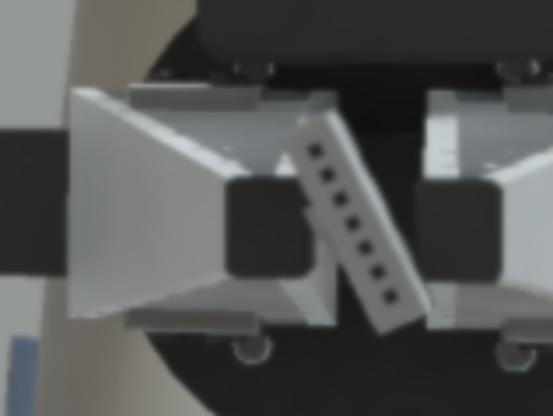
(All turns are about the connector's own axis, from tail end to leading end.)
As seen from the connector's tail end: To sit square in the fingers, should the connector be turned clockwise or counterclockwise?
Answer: counterclockwise
